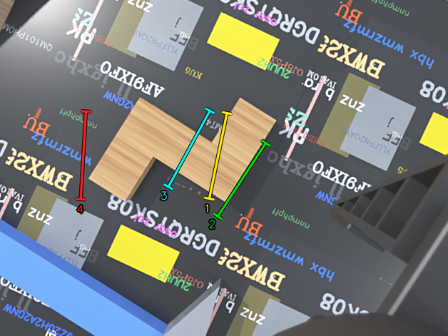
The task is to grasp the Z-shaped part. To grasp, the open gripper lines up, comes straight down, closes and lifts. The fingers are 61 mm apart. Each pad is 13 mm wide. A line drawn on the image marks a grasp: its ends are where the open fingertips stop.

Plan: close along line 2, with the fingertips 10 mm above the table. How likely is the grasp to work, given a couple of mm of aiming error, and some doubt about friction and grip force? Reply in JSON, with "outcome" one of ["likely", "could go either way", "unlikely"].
{"outcome": "unlikely"}
